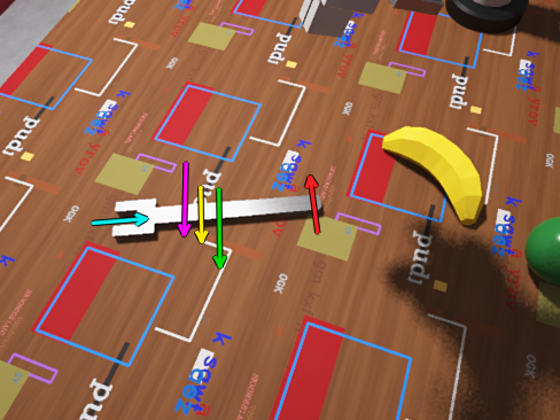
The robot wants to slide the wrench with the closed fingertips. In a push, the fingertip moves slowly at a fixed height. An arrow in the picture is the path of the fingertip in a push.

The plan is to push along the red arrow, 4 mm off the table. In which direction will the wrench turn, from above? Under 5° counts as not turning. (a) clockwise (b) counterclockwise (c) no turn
b

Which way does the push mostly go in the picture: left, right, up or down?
up

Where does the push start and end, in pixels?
From [317, 232] to [310, 177]
